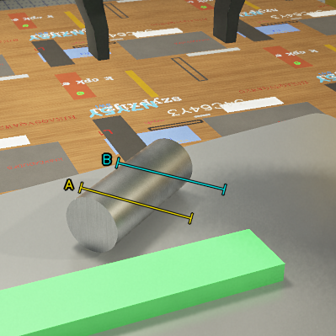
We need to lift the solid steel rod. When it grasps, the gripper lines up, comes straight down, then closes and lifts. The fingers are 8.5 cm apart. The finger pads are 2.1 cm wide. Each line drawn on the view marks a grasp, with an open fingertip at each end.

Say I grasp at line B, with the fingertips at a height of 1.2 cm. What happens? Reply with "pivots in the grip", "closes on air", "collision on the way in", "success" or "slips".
pivots in the grip
